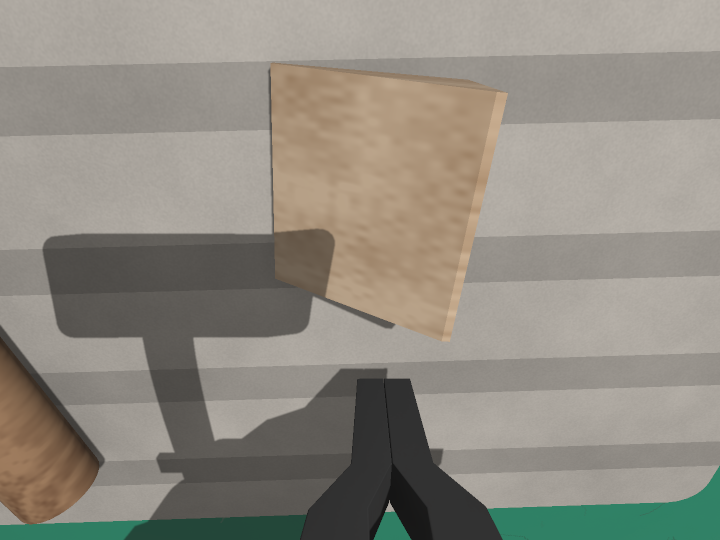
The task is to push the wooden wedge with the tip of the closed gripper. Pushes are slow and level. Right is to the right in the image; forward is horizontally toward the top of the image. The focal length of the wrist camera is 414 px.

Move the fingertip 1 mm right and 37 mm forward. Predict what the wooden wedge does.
It slides along with almost no turn.
